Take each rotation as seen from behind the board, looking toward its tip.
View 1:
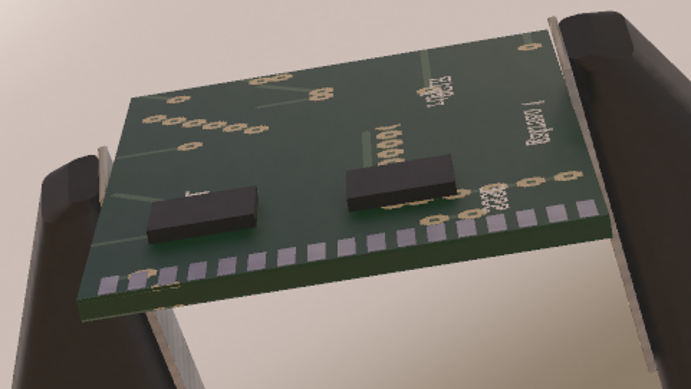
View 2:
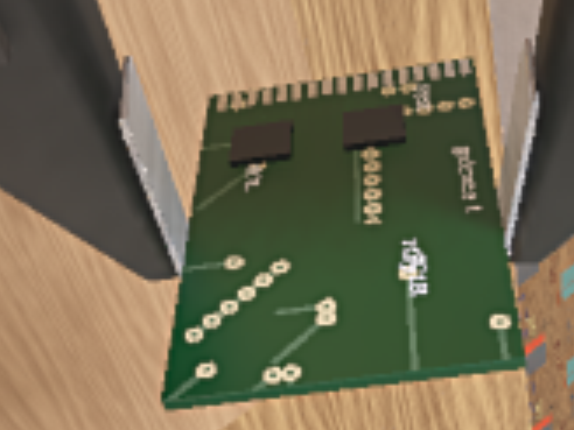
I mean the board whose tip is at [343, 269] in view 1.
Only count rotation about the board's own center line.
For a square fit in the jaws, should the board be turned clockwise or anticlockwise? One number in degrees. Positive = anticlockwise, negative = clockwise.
-7
